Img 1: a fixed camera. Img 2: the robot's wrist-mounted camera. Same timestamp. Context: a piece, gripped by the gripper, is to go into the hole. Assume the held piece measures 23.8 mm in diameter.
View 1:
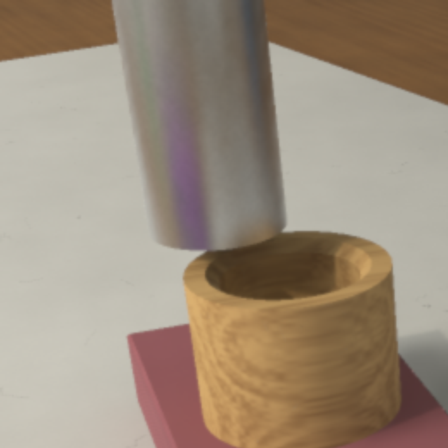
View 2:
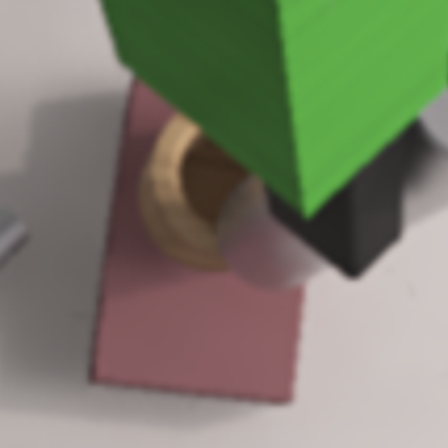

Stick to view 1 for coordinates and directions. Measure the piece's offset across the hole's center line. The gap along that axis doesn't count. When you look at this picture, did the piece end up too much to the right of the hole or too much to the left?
left
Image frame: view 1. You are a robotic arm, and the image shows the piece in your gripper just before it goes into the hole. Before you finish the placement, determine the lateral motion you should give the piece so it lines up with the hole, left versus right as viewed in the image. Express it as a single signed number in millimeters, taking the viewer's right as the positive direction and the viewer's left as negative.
+11.0 mm
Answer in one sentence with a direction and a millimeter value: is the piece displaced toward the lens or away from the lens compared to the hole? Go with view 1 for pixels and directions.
It is displaced 10.9 mm away from the lens.
